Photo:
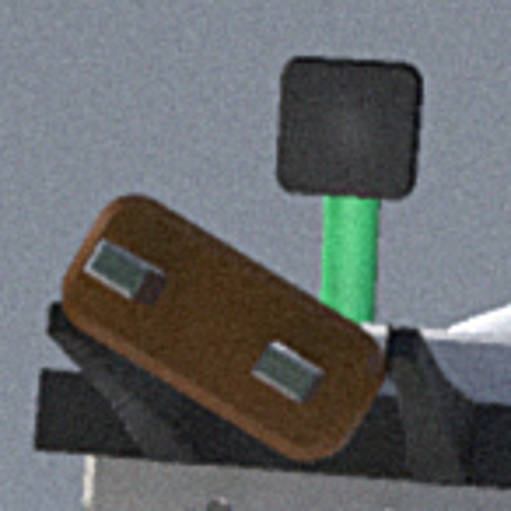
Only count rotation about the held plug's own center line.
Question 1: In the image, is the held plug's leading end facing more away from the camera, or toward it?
toward
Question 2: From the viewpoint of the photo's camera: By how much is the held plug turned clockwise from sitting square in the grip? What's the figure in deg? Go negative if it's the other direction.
+27
